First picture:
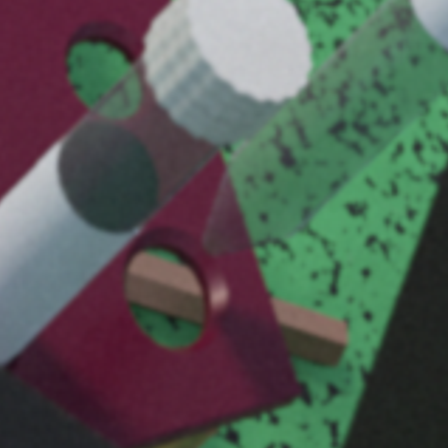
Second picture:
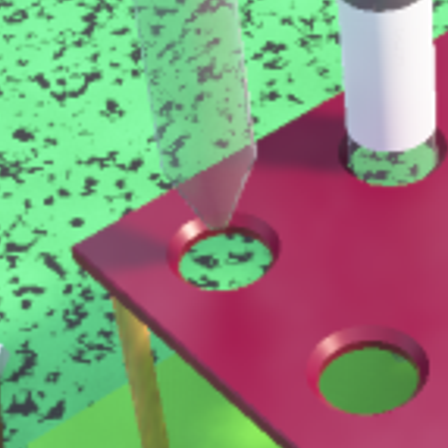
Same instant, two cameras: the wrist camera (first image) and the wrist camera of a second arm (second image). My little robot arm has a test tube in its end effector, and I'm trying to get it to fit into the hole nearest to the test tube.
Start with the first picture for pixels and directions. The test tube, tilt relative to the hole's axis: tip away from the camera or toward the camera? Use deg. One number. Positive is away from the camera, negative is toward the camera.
0.0

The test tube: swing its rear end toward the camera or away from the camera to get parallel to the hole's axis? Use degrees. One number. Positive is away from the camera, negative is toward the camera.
0.0

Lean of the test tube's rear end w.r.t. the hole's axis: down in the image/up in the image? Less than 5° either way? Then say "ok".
ok

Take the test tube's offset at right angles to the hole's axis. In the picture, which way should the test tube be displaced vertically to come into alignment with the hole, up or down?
Down

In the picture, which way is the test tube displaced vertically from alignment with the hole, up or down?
Up

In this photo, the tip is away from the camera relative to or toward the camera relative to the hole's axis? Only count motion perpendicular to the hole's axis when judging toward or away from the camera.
Away

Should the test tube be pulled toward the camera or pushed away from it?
pulled
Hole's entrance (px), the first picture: (176,287)
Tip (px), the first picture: (212,243)
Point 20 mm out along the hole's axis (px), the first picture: (258,207)
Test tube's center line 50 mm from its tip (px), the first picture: (425,35)
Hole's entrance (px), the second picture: (223,250)
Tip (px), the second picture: (217,222)
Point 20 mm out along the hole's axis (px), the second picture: (209,154)
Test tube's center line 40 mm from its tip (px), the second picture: (186,12)
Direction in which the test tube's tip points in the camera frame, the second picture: [0.09, 0.70, 0.71]
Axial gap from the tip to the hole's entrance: 8 mm
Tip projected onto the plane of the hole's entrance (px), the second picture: (222,259)
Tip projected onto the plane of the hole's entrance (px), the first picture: (180,275)
